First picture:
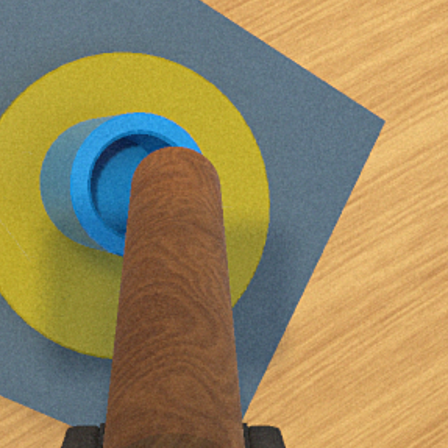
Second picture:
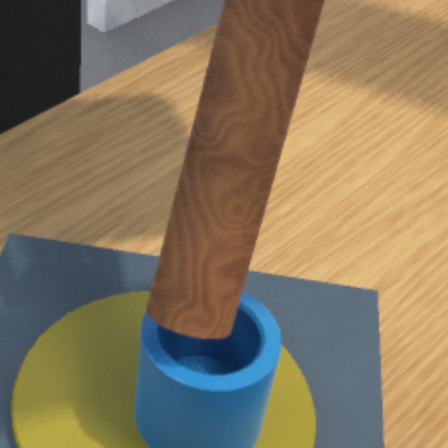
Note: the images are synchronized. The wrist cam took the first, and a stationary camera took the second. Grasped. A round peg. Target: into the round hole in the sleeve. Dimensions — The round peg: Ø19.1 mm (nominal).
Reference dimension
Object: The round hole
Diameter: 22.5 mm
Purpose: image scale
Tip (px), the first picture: (175, 188)
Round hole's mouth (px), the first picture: (142, 186)
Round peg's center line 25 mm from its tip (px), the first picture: (175, 238)
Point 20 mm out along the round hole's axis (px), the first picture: (172, 188)
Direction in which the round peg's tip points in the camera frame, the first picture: [-0.04, -0.48, 0.88]
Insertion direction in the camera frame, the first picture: [-0.38, -0.12, 0.92]
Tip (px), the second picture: (188, 319)
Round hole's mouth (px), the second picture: (211, 332)
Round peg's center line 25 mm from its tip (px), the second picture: (217, 212)
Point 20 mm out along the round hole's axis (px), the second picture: (221, 270)
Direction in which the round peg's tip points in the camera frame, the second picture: [-0.22, 0.94, 0.26]
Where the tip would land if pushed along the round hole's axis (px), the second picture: (186, 336)
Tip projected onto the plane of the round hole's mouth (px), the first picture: (167, 188)
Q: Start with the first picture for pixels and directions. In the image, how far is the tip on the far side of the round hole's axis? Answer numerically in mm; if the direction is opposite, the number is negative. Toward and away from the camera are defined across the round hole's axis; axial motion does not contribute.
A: 6
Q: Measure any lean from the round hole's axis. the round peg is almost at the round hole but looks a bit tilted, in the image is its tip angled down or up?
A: its tip is angled up.
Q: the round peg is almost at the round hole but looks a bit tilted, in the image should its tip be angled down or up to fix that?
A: its tip should be angled down.
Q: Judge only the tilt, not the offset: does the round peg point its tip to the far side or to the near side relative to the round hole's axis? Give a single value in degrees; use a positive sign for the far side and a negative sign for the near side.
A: 18.3
